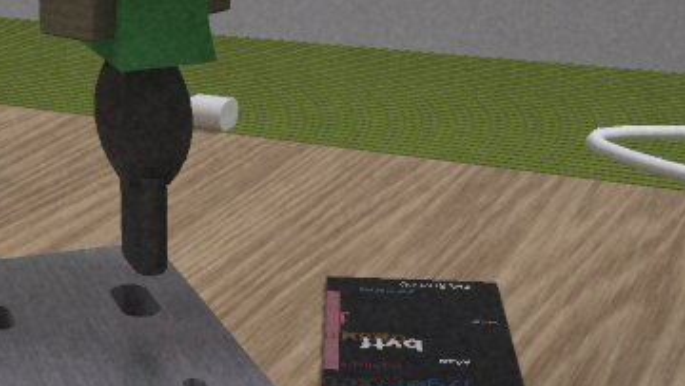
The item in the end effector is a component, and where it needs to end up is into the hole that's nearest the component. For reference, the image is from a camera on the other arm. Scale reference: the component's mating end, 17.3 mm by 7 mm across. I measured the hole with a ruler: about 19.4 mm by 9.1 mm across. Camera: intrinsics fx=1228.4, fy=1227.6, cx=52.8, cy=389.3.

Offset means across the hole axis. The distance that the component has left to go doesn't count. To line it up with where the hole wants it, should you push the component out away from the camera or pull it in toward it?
Push out
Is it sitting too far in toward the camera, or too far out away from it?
Too far in toward the camera
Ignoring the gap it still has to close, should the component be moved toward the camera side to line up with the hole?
No
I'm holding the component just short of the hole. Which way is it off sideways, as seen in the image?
Right.
